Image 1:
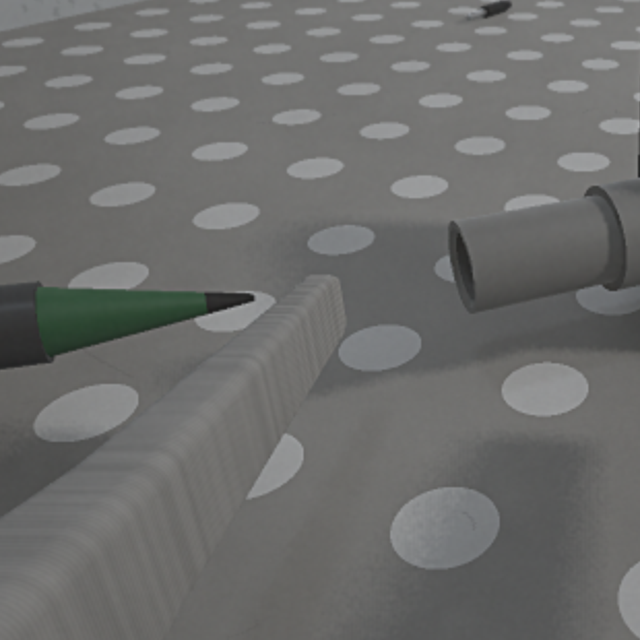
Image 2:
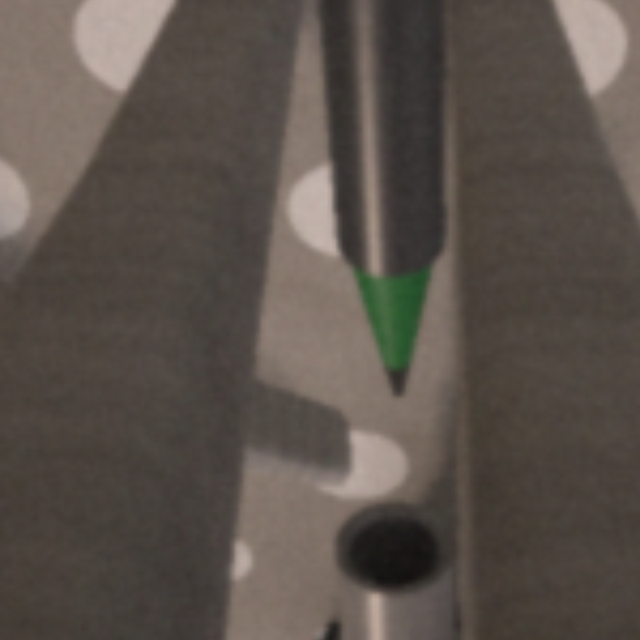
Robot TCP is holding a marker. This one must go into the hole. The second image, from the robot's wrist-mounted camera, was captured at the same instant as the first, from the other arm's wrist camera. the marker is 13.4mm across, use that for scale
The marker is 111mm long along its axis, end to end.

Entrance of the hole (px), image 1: (461, 267)
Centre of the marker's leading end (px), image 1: (254, 297)
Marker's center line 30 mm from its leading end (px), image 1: (55, 321)
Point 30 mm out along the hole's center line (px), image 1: (303, 300)
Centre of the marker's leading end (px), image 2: (398, 393)
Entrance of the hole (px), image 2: (394, 547)
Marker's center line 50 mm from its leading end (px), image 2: (386, 120)
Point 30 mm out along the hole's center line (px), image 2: (390, 421)
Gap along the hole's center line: 0.0378 m
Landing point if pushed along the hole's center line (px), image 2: (402, 556)
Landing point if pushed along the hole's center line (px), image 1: (458, 256)
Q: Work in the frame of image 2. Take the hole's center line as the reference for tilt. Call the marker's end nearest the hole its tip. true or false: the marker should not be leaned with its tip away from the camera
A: true
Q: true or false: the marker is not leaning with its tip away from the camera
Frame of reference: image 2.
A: false
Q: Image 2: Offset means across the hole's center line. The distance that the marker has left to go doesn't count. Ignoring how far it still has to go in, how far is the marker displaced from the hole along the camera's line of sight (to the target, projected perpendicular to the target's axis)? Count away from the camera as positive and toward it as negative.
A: -1.9 mm
